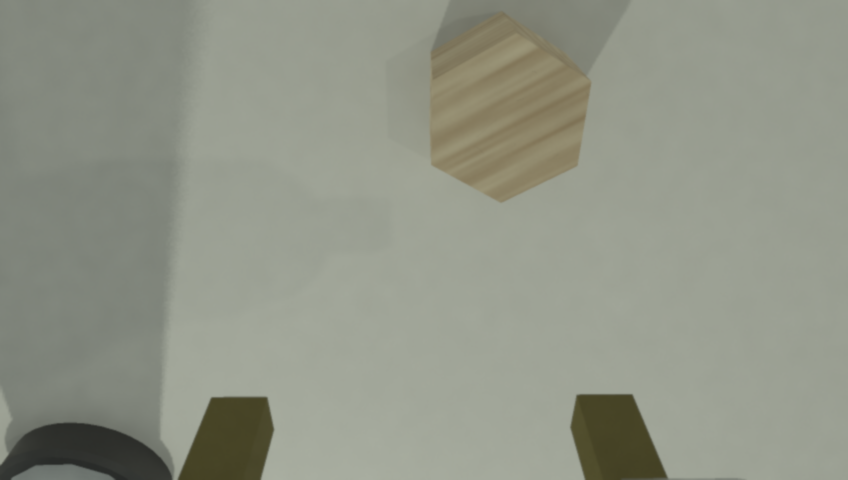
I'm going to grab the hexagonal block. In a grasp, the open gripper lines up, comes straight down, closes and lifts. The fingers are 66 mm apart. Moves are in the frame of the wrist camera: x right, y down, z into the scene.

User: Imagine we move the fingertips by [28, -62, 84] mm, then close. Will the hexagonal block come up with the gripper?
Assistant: No.

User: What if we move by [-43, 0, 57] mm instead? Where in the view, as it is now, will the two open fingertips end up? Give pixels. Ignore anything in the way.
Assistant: [185, 354] and [391, 353]

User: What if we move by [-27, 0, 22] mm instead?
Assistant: [190, 382] and [445, 380]

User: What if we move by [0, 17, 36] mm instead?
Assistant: [306, 429] and [538, 427]

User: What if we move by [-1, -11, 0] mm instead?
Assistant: [269, 357] and [567, 355]

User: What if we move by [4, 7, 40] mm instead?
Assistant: [322, 390] and [549, 388]

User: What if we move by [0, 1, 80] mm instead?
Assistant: [331, 343] and [514, 342]

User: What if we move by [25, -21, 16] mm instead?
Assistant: [390, 304] and [653, 302]
